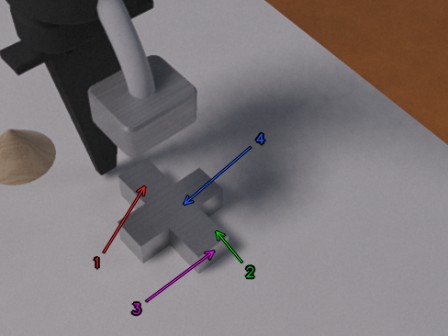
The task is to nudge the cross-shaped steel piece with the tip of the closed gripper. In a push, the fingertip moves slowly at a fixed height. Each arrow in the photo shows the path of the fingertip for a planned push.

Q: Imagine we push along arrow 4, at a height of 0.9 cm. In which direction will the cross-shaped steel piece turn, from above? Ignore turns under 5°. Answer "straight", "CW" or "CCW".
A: straight
